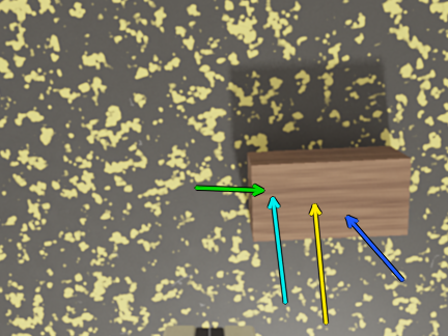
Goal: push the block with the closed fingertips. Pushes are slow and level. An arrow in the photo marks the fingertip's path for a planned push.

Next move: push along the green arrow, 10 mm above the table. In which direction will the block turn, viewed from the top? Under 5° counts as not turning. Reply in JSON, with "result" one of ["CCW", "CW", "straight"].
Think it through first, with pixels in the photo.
The push goes from [196, 187] to [262, 190].
In the photo, it goes mostly right.
The center of mass is at [324, 192].
The push's line passes through the center of mass.
Pushing right, through the center of mass, slides it with almost no turn.
Answer: {"result": "straight"}
